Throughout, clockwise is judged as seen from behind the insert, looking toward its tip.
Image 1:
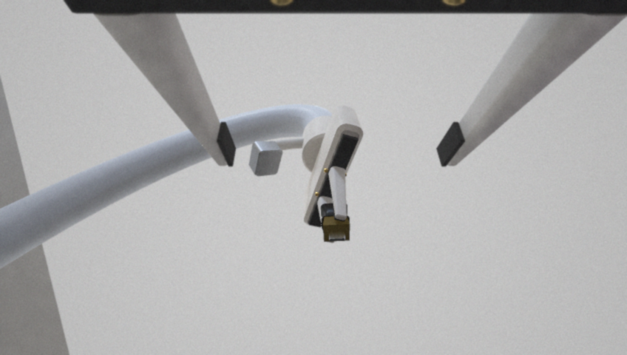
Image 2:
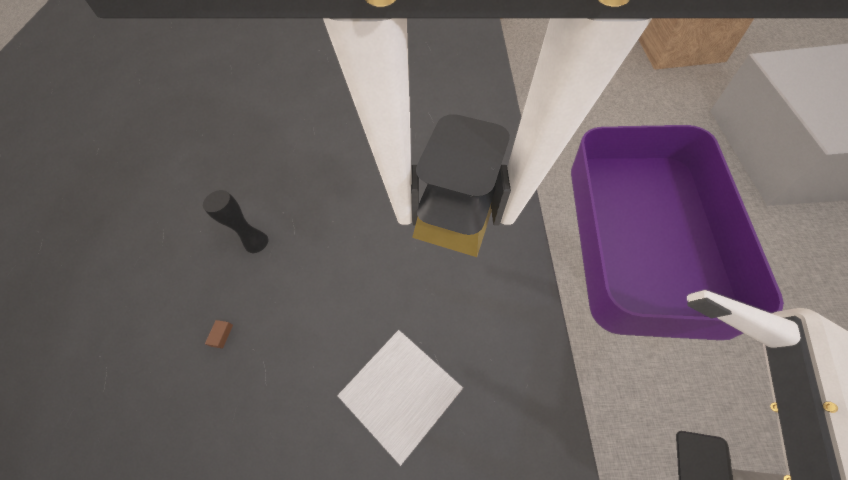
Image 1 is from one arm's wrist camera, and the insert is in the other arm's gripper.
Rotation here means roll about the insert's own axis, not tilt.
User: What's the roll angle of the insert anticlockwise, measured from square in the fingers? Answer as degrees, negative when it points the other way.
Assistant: -19.6

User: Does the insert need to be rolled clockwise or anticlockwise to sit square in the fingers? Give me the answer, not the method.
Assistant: anticlockwise
